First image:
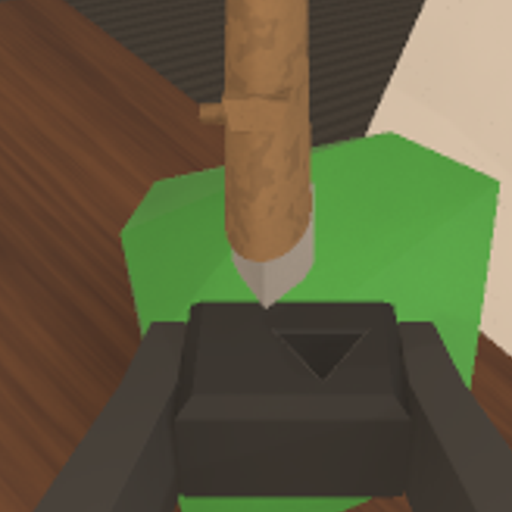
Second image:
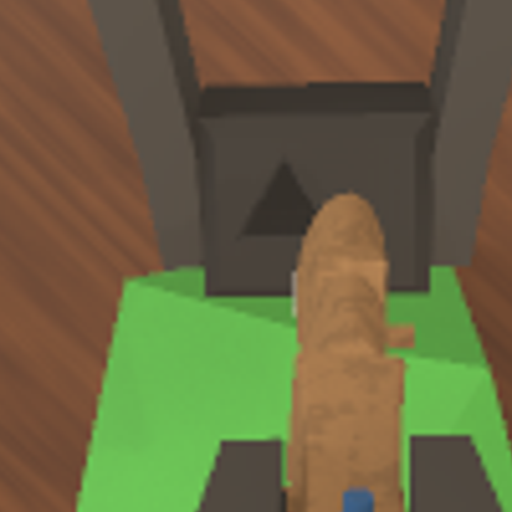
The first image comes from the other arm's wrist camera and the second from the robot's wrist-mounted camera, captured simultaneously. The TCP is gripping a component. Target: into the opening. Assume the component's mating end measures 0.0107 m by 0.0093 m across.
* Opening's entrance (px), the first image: [321, 346]
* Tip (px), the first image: [270, 287]
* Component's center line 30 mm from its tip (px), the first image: [267, 70]
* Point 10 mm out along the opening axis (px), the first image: [323, 283]
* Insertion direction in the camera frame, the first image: [0.00, 0.81, 0.58]
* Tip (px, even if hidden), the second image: [339, 247]
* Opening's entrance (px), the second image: [285, 212]
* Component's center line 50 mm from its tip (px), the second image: [345, 445]
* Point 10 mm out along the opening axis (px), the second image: [284, 242]
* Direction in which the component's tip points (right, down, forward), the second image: [-0.02, -0.46, 0.89]
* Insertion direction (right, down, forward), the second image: [-0.02, -0.46, 0.89]
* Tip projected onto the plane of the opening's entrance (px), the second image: [339, 221]
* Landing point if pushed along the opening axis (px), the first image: [270, 339]
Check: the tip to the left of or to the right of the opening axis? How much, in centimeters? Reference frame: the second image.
Right, 0.69 cm
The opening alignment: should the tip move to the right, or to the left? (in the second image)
Left
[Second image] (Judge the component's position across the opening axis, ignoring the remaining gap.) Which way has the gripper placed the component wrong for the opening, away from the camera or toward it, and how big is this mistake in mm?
Away from the camera, 1.2 mm.
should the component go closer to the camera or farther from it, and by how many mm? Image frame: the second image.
closer to the camera, 1.2 mm
